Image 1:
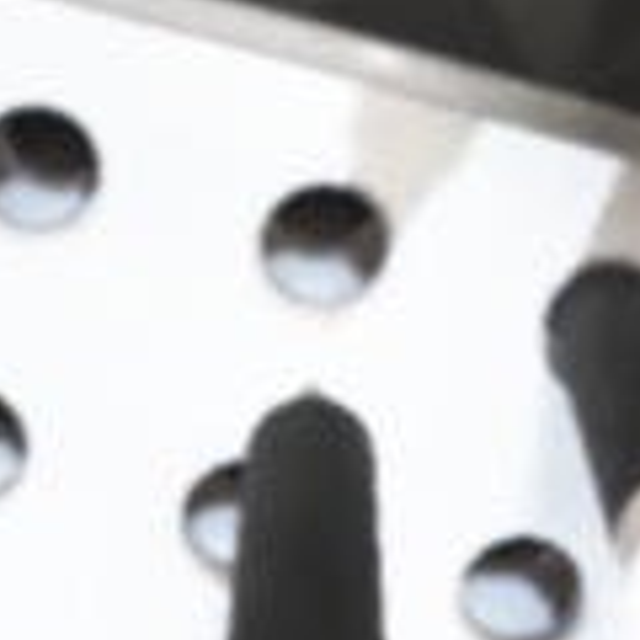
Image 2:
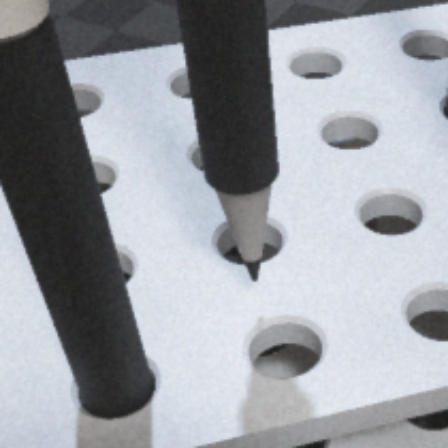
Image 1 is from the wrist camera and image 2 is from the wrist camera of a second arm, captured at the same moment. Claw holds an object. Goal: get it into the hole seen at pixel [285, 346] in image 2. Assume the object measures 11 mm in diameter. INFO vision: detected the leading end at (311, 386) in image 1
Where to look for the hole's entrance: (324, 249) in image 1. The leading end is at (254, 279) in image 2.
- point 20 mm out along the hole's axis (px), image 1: (324, 302)
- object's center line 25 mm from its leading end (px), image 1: (310, 469)
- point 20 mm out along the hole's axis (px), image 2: (276, 254)
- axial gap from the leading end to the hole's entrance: 5 mm
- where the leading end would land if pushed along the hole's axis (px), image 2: (257, 300)
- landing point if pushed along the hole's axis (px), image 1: (312, 372)

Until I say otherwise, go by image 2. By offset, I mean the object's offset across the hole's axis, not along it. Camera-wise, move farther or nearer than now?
Nearer

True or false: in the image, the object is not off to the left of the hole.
False
